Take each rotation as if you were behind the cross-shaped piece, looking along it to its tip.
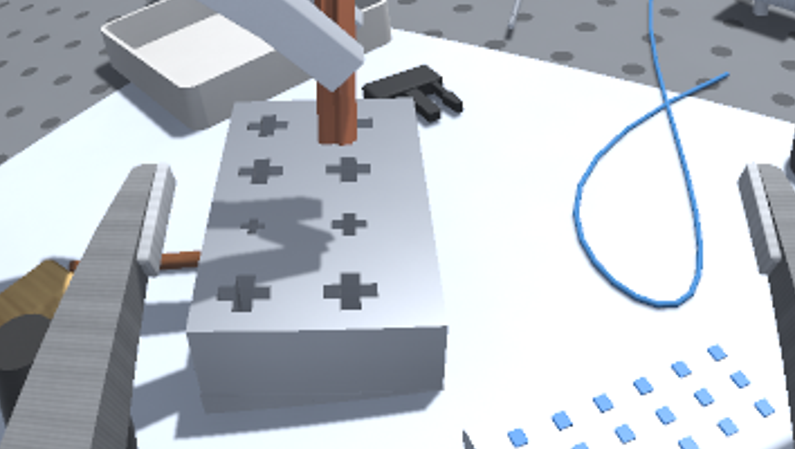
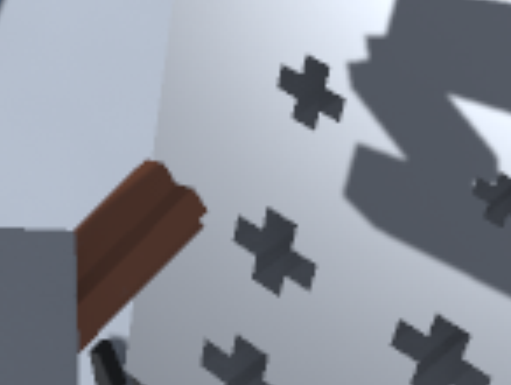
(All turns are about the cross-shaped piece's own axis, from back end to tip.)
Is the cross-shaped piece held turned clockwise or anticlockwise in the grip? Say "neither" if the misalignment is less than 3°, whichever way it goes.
anticlockwise
